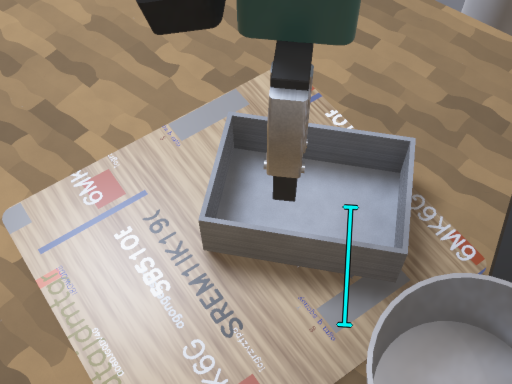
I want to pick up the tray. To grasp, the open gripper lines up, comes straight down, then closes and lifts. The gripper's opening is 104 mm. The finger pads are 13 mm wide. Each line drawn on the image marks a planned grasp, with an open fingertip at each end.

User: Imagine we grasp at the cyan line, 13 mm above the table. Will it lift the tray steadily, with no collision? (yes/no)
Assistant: yes
